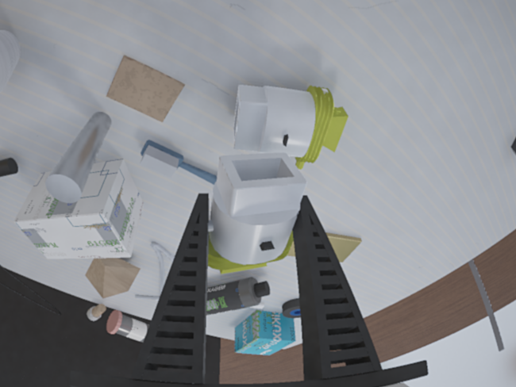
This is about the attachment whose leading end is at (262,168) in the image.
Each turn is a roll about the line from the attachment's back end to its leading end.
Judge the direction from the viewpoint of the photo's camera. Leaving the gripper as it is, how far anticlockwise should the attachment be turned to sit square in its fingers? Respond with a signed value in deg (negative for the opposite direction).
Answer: -15
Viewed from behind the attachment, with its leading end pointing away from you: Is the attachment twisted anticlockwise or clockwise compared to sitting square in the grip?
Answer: Clockwise
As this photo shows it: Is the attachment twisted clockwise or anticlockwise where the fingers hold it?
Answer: Anticlockwise
